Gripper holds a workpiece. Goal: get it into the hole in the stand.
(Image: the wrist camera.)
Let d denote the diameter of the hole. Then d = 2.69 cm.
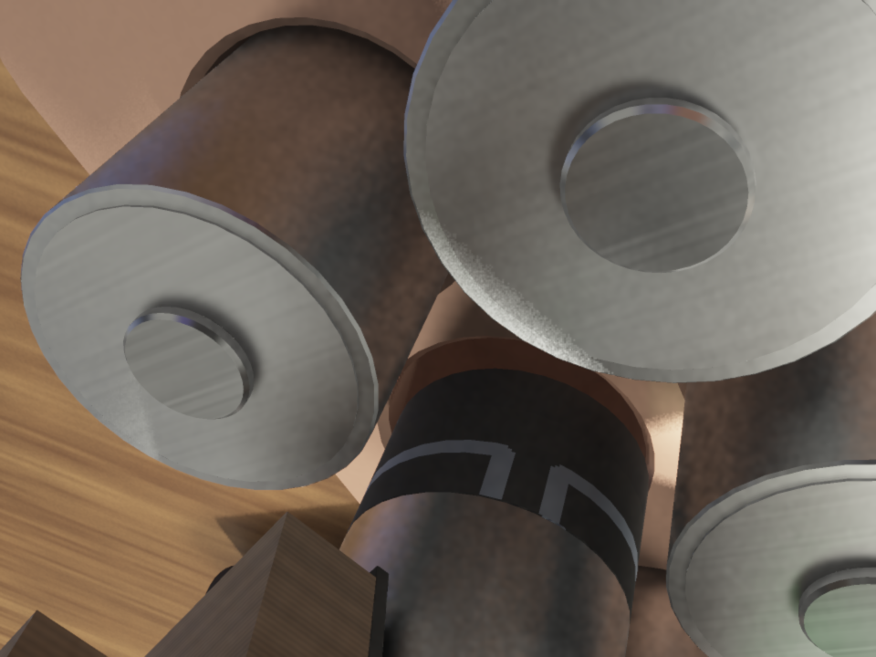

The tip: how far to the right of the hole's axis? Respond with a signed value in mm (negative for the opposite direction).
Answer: 1.2
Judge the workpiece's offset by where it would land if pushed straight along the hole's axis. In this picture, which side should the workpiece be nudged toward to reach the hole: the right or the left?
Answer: It should be nudged toward the left.
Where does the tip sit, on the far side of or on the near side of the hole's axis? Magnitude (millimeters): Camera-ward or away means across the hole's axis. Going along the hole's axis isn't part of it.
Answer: 0.7 mm to the far side
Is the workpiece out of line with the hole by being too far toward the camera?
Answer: No
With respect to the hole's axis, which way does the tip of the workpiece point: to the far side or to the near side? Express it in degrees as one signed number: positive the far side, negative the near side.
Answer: 0
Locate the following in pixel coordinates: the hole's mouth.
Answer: (510, 447)
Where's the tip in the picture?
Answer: (518, 465)
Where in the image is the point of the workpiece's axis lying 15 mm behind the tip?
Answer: (483, 585)
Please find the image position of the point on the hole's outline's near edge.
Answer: (538, 351)
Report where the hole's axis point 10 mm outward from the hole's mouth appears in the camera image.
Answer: (488, 522)
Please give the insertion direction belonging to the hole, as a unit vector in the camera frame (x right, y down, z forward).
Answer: [0.27, -0.60, 0.75]
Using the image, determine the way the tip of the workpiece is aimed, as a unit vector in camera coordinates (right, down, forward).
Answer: [0.27, -0.60, 0.75]
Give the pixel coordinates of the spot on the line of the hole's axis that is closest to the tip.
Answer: (508, 456)
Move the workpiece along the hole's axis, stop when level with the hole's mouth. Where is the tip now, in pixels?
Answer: (521, 455)
